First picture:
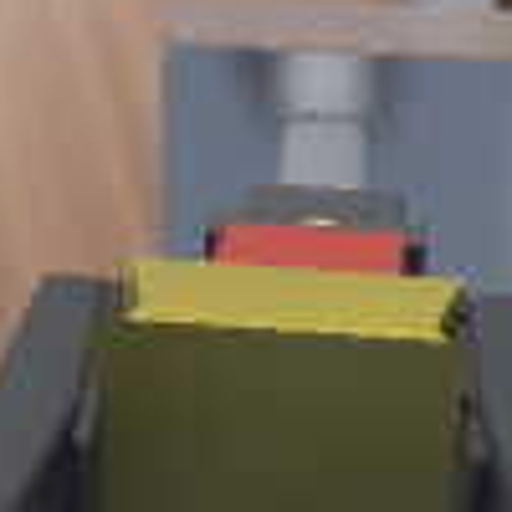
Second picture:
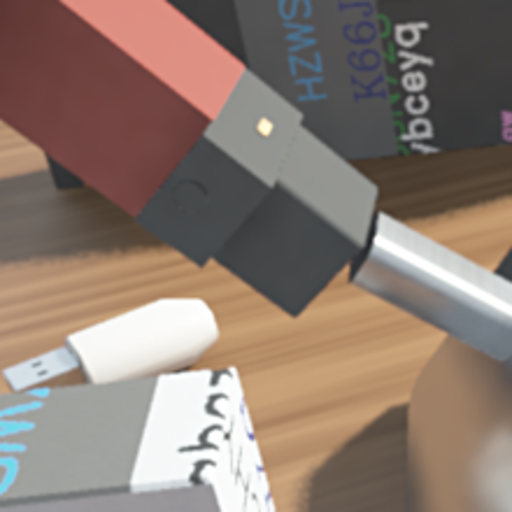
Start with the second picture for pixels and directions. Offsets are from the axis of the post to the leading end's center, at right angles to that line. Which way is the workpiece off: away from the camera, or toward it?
away

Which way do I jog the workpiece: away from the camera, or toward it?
toward

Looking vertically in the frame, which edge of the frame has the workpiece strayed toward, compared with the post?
The bottom edge

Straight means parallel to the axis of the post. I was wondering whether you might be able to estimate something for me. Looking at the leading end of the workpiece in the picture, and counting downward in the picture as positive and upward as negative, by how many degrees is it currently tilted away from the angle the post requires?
+10°

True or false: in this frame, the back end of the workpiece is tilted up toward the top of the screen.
True

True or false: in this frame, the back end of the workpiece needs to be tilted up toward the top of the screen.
False
